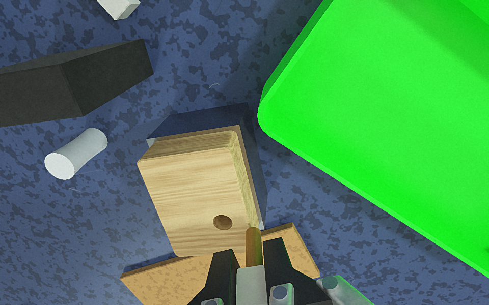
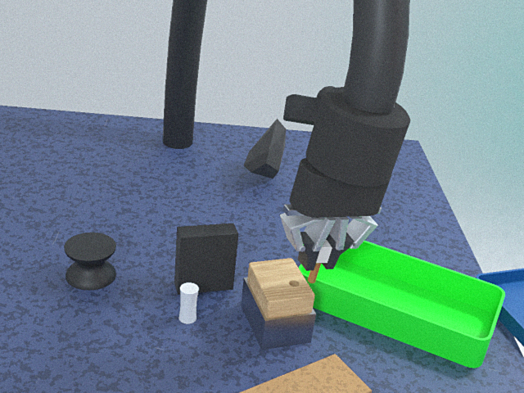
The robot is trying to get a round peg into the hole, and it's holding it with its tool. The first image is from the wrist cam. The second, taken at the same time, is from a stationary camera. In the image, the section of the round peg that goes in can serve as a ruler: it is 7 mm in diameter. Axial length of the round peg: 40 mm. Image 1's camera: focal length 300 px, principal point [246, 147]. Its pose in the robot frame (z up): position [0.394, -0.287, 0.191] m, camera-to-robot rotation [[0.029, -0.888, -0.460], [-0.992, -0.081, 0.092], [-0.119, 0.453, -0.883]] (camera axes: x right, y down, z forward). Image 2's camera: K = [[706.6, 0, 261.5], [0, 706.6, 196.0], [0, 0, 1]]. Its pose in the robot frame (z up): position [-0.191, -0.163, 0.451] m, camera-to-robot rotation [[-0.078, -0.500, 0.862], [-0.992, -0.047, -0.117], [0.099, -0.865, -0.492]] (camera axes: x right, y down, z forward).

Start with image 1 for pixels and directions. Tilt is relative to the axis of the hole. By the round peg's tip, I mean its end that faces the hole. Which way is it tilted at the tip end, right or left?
left

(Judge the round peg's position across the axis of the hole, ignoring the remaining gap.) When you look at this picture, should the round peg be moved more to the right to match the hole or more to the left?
left

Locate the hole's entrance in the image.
[222, 222]

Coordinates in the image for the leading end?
[253, 231]

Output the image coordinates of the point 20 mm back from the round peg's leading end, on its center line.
[254, 267]

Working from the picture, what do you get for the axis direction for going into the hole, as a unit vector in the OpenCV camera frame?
[0.12, -0.45, 0.88]

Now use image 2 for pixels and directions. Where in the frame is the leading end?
[311, 281]

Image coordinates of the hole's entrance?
[294, 283]

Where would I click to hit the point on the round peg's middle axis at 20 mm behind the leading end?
[317, 262]

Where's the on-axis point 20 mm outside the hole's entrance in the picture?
[297, 264]

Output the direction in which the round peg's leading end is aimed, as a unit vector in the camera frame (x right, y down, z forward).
[-0.22, 0.85, 0.47]

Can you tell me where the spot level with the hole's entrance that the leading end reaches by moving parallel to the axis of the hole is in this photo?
[310, 284]

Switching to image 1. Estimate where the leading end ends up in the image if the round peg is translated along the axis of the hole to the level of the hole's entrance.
[253, 226]

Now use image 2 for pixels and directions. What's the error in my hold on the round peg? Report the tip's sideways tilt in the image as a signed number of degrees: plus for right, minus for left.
-7°

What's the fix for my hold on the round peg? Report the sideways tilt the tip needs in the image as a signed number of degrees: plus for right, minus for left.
7°
